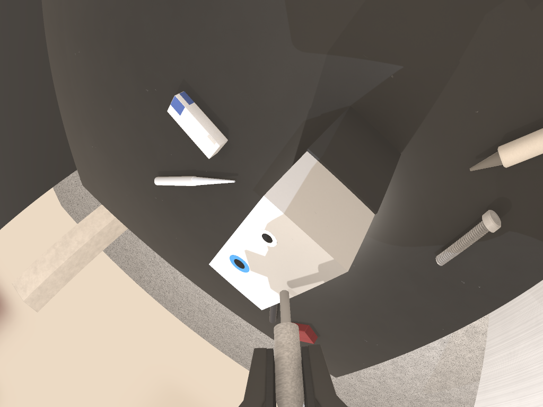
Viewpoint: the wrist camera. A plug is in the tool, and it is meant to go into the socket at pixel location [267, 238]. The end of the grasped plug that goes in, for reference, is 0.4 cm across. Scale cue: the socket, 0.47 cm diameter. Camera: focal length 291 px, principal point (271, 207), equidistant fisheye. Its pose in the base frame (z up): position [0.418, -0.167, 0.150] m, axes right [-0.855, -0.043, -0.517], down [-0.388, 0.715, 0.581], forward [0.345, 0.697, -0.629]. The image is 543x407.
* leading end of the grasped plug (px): (284, 291)
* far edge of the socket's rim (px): (265, 241)
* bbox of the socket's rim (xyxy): [261, 233, 272, 243]
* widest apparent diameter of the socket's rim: 13 px
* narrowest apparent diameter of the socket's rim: 7 px
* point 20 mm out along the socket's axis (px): (235, 276)
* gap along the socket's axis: 2.5 mm
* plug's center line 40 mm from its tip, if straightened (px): (230, 367)
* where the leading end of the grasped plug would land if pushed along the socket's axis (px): (287, 287)
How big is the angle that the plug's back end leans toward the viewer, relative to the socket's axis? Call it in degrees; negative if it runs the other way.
18
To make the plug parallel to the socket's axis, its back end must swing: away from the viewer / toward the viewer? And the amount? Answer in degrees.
away, 18 degrees
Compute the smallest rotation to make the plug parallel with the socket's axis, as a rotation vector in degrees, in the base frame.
[-7, 32, 0]
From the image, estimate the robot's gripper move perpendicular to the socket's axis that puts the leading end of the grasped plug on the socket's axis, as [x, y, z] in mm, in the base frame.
[11.0, -26.5, 0.0]
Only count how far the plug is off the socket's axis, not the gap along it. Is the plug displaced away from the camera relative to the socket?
Yes
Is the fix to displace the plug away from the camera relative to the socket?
No
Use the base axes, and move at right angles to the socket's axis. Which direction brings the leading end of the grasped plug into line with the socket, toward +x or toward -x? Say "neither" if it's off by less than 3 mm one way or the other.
+x
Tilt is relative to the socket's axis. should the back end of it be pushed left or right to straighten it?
left
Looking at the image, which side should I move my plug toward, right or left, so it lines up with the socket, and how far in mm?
Left, 18.1 mm
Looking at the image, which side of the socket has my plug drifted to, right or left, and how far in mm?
Right, 18.1 mm
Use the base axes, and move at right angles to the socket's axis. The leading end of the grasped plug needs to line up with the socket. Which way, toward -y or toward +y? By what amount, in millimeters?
-y, 26.5 mm
